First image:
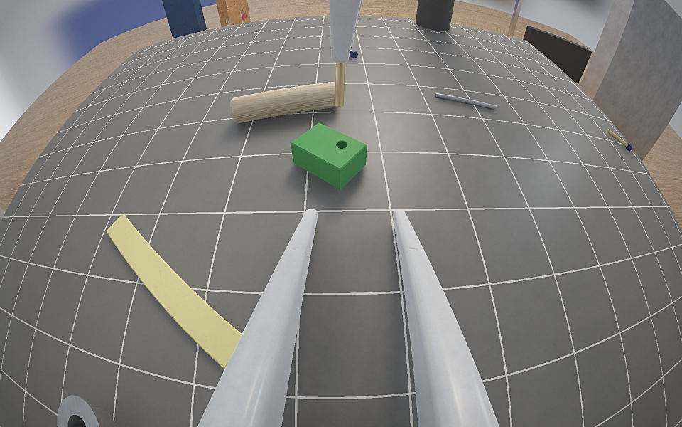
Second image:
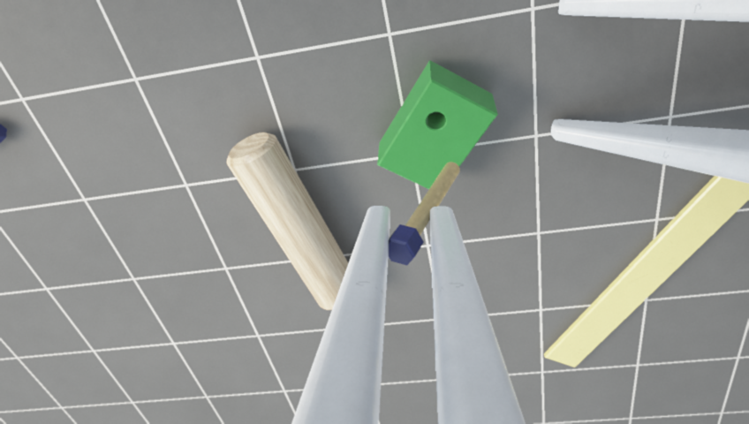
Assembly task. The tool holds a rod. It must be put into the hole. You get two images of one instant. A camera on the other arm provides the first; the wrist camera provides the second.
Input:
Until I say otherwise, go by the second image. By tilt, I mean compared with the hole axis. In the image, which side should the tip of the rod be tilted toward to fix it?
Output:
Left
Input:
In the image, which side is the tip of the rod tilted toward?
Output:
Right
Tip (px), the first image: [339, 105]
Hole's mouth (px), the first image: [341, 144]
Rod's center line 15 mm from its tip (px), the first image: [340, 75]
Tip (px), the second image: [452, 168]
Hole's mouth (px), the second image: [436, 121]
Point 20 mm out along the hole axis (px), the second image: [438, 152]
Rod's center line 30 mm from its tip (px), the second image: [413, 229]
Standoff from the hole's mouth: 28.3 mm
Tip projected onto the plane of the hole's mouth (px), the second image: [447, 122]
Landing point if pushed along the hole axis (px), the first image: [339, 148]
